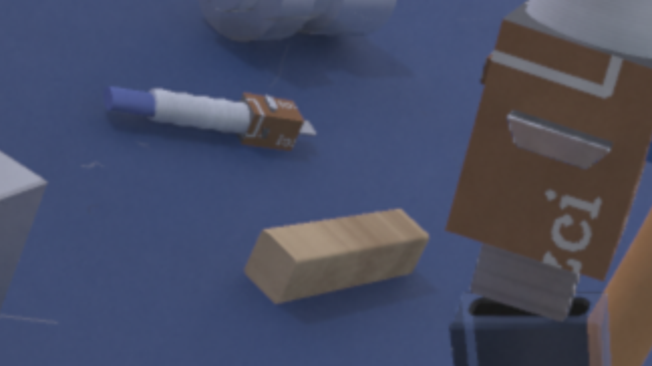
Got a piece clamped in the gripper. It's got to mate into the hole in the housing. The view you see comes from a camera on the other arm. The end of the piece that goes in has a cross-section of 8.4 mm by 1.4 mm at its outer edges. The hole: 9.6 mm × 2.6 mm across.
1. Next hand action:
Swing the piece's rear end 19° to the left and 3° nearer to the camera, pivoting on its leading end. Twist it 4° anticlockwise, as seen from its rear end. Move the piece 0.9 mm to the right and 1.8 mm further from the camera. Then slide it straight in.
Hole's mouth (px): (529, 306)
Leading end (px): (518, 304)
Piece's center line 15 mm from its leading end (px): (567, 139)
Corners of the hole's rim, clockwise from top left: (476, 298), (587, 298), (584, 314), (470, 314)
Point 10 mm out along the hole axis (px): (520, 201)
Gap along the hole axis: 1.4 mm
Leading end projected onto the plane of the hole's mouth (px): (519, 318)
